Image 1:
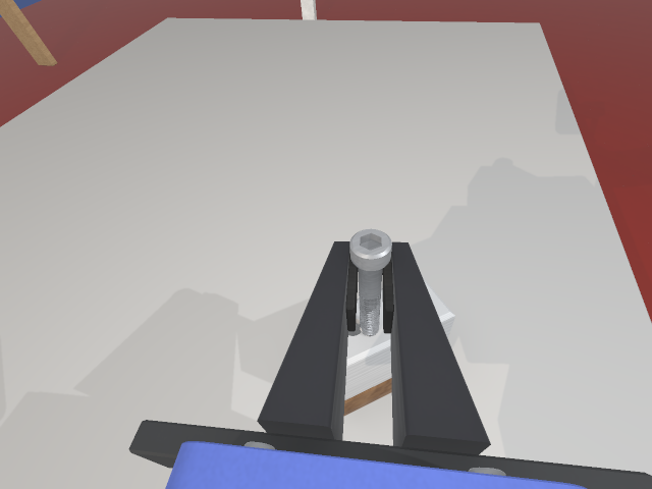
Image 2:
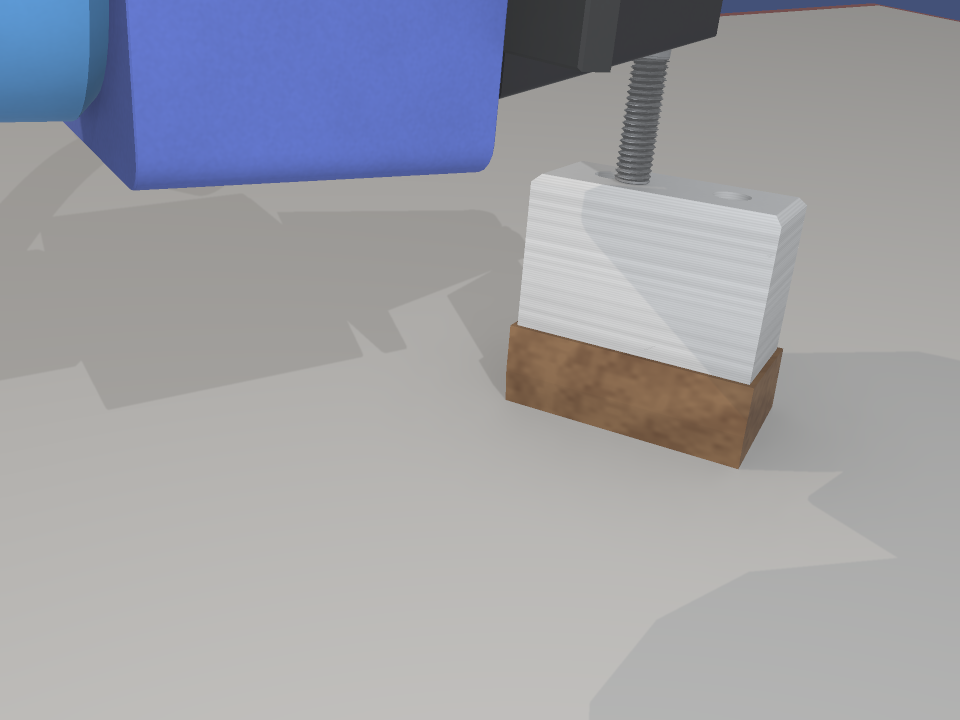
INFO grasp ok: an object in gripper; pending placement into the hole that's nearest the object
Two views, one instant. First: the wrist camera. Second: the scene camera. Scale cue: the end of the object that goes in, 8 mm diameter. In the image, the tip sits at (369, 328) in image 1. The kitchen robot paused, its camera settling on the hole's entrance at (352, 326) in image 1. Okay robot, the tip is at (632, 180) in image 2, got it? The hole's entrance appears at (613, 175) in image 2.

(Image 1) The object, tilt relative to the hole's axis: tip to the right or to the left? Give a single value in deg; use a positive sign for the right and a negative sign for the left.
-1.6
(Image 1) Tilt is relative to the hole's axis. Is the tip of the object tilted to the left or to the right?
The tip is tilted to the left.
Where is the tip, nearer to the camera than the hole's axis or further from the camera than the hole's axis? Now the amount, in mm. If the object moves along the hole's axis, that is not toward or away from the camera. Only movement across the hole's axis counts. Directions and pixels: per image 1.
Nearer, 1.1 mm
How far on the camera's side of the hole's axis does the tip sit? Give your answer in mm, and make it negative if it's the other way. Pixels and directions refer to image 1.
1.1
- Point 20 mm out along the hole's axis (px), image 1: (349, 299)
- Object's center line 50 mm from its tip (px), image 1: (370, 242)
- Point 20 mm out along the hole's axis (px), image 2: (625, 83)
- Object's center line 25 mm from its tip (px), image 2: (650, 62)
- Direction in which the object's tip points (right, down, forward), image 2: [-0.09, 0.91, 0.41]
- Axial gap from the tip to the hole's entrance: 0.3 mm
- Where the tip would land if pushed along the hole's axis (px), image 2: (631, 181)
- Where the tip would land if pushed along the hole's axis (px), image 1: (369, 328)
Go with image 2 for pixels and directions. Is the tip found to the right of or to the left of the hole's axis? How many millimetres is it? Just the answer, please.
Right, 4.2 mm
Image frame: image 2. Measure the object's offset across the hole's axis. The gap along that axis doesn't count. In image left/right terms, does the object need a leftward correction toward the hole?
Yes
